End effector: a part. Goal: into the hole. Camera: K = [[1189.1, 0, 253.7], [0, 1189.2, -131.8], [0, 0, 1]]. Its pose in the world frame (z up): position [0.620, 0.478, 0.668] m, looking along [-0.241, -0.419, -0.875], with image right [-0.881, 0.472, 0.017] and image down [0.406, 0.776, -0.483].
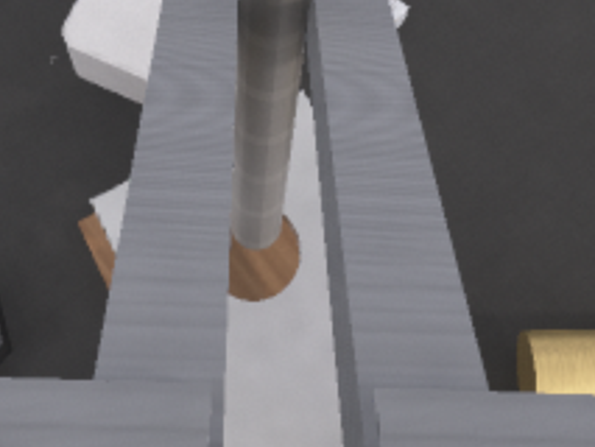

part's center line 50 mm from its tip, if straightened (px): (261, 157)
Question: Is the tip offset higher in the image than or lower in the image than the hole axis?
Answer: higher
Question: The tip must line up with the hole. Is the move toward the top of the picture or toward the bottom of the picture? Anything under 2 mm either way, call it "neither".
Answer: down
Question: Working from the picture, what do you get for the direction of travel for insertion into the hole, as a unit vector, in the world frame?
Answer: [0.00, 0.00, -1.00]
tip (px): (256, 224)
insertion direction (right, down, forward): [-0.02, 0.48, 0.88]
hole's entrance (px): (252, 250)
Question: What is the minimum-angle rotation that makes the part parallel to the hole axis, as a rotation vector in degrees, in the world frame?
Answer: [-6, 4, 0]
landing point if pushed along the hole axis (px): (255, 235)
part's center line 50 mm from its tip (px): (264, 120)
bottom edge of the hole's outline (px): (252, 301)
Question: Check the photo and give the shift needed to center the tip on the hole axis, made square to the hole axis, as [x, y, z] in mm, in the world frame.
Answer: [1.9, 2.5, 0.0]
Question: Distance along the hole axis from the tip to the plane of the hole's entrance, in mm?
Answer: Can't tell exactly when looking along the axis: probably 0 to 18 mm. A look from the side would help.
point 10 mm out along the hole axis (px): (253, 240)
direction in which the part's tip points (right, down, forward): [-0.03, 0.59, 0.81]
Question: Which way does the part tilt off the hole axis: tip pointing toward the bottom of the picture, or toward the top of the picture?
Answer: down
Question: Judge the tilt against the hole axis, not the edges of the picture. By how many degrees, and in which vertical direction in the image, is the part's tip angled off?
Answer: 7° down
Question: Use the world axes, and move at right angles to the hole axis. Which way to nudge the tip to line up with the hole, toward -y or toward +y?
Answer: +y
